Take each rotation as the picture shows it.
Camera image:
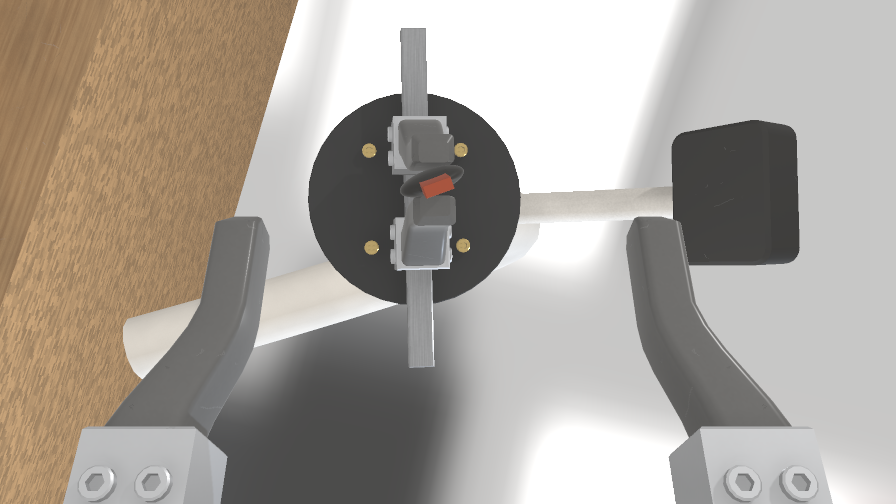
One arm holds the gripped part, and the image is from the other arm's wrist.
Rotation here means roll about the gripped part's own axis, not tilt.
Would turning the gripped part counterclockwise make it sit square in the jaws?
no

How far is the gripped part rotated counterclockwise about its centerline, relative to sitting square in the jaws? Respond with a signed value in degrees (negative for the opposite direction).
19

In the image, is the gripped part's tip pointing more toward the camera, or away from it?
toward
